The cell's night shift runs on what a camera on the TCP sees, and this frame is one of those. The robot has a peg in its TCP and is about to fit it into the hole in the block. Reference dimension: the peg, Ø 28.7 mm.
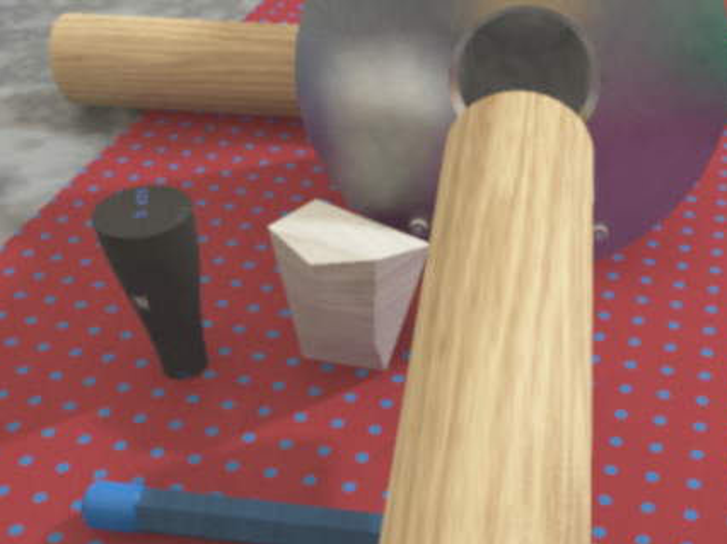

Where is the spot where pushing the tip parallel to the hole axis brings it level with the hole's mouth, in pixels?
(524, 68)
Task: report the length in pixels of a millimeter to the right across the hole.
4.4
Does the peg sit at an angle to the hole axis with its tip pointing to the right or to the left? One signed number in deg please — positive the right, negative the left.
1.0
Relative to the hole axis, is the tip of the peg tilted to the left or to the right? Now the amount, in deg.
1.0 degrees right
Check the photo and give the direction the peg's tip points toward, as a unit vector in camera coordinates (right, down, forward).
[0.08, -0.78, 0.63]
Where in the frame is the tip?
(518, 156)
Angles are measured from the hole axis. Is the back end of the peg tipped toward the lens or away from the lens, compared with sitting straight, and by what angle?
Away from the lens, 7.5°
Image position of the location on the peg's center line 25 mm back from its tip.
(511, 241)
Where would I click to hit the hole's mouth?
(524, 82)
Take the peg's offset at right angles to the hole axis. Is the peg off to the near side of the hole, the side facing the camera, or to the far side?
near
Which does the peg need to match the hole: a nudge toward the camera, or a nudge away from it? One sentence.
It needs a nudge away from the camera.
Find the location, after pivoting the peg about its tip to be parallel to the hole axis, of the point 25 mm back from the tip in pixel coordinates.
(514, 227)
